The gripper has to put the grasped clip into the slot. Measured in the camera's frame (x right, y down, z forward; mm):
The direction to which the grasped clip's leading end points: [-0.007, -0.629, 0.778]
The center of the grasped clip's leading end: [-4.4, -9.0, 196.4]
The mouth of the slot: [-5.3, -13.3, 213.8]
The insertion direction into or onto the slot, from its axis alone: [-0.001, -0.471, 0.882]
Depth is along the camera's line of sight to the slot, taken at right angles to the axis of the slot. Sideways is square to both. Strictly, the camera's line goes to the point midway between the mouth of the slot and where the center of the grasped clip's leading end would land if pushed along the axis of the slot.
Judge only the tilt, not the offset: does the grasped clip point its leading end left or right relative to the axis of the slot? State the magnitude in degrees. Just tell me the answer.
1° left
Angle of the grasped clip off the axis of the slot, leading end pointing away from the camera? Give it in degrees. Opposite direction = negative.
-11
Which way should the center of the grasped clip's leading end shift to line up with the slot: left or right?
left
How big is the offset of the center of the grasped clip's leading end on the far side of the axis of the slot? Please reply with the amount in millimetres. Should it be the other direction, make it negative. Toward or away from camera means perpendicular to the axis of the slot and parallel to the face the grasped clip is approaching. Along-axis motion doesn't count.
-4
